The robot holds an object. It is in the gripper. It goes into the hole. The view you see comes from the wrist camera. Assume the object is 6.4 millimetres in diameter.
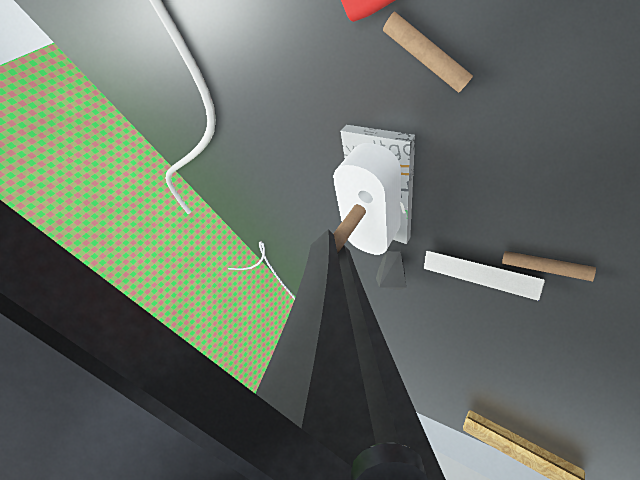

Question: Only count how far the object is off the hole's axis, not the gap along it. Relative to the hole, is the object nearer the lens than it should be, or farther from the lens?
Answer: Nearer
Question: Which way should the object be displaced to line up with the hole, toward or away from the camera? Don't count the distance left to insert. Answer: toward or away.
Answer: away
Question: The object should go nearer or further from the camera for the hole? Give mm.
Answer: Further, 4.0 mm.
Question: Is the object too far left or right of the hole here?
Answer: right
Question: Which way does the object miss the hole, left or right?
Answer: right
